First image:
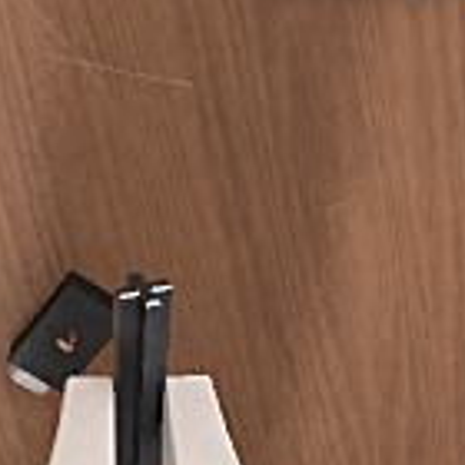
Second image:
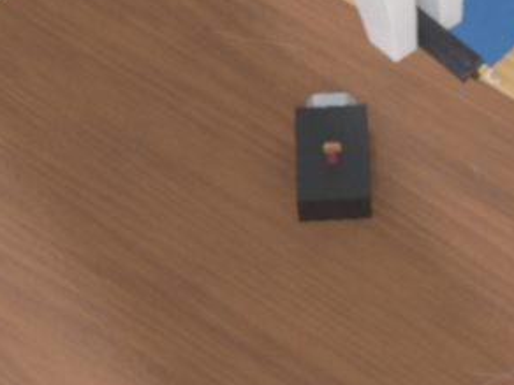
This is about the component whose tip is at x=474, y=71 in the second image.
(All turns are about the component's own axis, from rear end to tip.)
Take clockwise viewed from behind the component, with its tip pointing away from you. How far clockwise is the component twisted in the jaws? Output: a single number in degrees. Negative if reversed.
19

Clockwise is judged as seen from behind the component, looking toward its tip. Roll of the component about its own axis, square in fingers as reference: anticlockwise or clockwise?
clockwise

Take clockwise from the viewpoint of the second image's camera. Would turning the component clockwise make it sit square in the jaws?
yes
